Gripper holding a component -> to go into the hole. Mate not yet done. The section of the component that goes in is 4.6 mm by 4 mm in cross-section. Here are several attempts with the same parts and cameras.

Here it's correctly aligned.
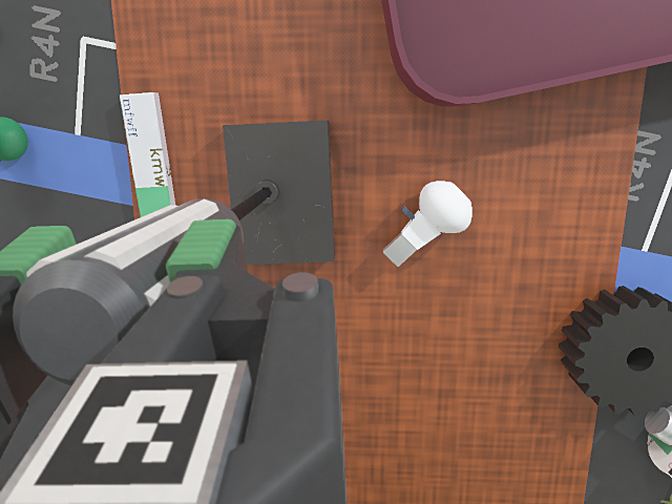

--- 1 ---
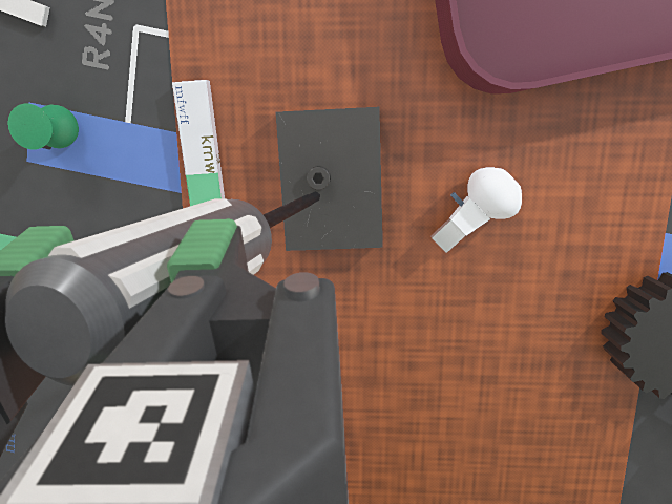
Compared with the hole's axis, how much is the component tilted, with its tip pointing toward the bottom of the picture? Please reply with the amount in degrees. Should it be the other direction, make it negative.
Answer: 0
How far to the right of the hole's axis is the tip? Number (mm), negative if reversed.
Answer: 0
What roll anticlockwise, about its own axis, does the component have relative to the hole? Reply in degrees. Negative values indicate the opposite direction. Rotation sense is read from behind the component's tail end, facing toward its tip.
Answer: 21
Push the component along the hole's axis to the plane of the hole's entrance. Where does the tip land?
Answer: (317, 192)
